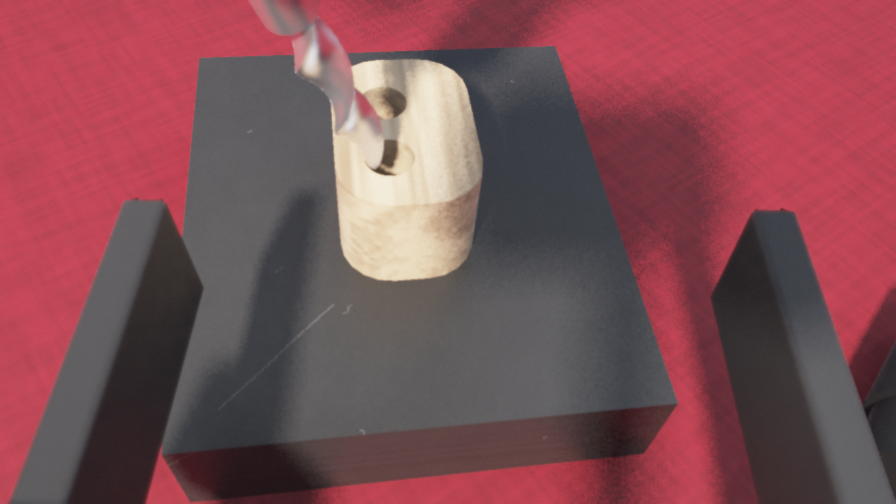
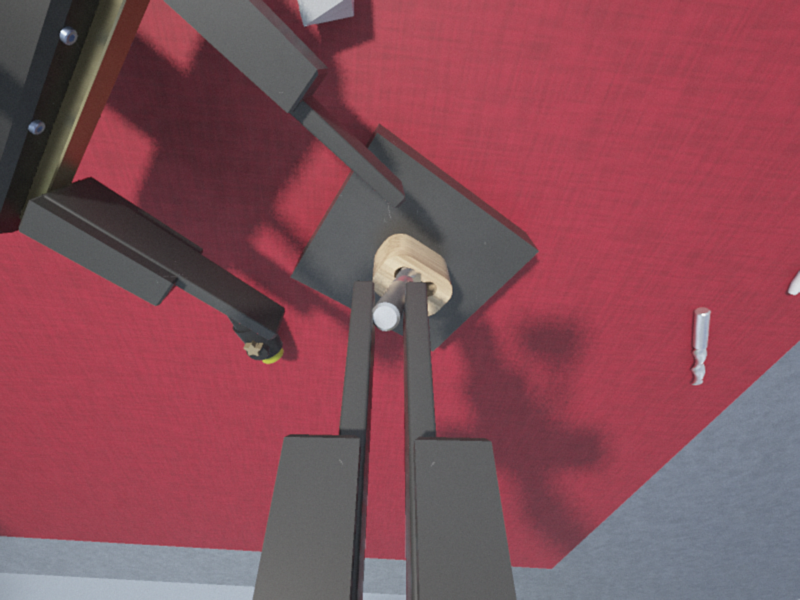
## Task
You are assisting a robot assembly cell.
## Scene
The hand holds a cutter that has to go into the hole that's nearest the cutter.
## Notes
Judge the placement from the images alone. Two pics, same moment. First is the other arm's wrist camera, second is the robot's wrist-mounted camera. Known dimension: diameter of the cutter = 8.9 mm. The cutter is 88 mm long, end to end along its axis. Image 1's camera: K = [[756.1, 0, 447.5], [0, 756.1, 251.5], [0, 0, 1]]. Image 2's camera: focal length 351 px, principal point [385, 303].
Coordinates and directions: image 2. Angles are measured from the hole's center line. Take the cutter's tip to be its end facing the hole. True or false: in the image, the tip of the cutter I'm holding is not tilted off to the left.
True

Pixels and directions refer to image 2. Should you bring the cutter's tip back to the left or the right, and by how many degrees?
The left, 6°

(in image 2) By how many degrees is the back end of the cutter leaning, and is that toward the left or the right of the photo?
6°, toward the left.

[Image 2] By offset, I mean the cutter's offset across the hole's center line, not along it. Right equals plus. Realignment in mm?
-3.0 mm

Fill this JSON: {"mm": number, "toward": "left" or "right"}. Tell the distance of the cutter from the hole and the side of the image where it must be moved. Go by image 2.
{"mm": 3.0, "toward": "left"}

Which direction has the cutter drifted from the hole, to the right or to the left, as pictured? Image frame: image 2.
It has drifted to the right.

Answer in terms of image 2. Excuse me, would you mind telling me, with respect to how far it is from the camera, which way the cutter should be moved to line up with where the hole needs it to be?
Farther from the camera

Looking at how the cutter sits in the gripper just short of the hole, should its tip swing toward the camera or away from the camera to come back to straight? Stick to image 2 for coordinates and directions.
Its tip should swing 23° toward the camera.
